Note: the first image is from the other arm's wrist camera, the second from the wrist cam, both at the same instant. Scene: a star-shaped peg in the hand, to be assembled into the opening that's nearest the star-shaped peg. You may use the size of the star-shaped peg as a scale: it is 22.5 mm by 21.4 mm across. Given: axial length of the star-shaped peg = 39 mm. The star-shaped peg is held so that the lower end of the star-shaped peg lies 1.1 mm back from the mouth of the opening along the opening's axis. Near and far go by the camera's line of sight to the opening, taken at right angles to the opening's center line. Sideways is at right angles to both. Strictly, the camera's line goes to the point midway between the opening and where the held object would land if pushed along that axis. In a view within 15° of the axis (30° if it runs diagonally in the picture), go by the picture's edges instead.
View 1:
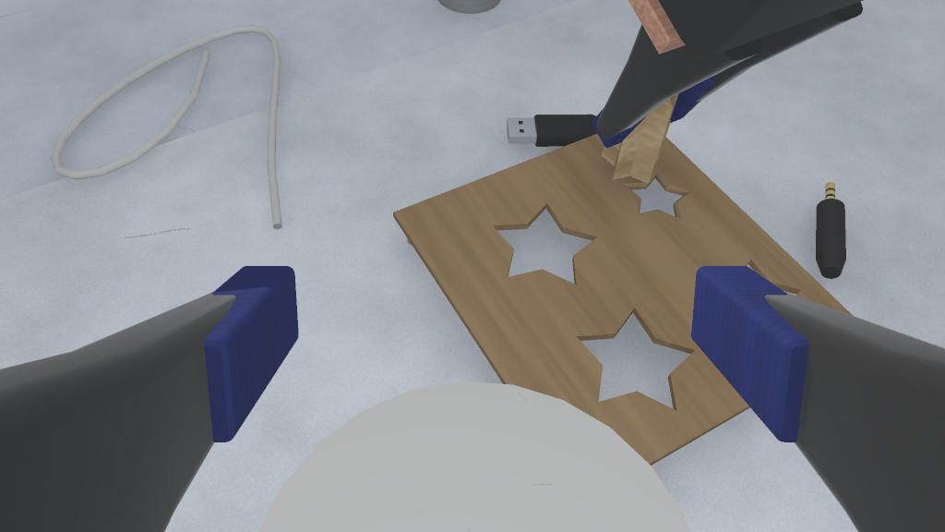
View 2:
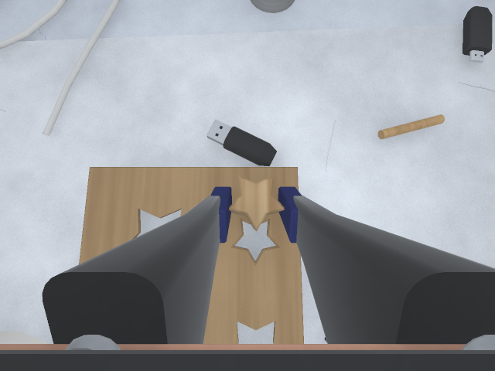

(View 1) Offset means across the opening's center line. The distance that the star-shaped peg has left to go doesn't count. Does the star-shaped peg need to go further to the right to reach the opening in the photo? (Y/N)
Y
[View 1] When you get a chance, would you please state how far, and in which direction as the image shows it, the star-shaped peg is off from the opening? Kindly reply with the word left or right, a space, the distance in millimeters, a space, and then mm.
left 13.9 mm
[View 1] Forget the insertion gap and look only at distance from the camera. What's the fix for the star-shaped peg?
Move it toward the camera.
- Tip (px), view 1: [629, 165]
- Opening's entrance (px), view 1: [658, 195]
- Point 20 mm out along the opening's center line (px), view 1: [671, 157]
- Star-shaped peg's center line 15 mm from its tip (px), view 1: [637, 137]
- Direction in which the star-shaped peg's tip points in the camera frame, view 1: [-0.03, 0.61, 0.79]
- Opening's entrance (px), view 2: [255, 239]
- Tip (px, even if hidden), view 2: [253, 206]
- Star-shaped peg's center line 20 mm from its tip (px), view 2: [254, 203]
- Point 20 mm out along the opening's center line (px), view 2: [257, 242]
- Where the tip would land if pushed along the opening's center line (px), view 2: [253, 207]
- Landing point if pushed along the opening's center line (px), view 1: [628, 167]
